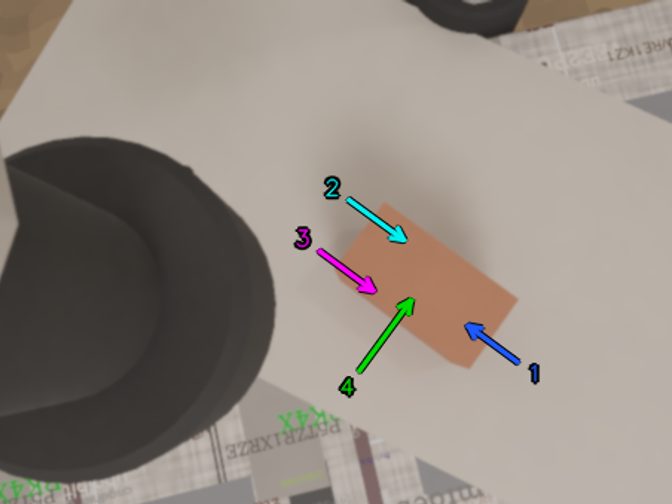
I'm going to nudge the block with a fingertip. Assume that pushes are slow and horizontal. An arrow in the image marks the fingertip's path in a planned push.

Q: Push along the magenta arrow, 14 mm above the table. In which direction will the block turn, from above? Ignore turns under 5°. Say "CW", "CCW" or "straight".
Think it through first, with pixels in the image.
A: The push goes from (319, 251) to (373, 290).
In the image, it goes mostly right.
The center of mass is at (420, 288). Projected to the push's height, it's at (417, 291).
The push's line passes below the center of mass.
Pushing right, below the center of mass, turns it counterclockwise.
Answer: CCW
